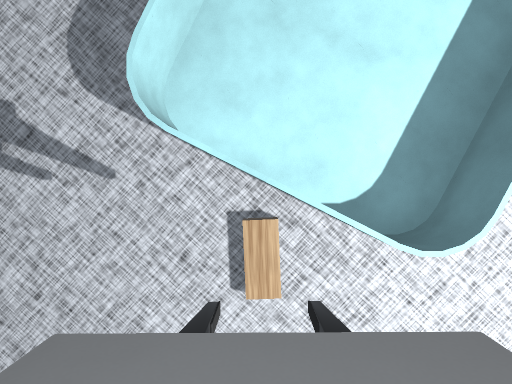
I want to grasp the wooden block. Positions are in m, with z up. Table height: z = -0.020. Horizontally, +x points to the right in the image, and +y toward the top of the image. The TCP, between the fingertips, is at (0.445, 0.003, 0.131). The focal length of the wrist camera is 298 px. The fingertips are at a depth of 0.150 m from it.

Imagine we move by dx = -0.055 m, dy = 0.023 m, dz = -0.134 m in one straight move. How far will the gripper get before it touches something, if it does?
All the way
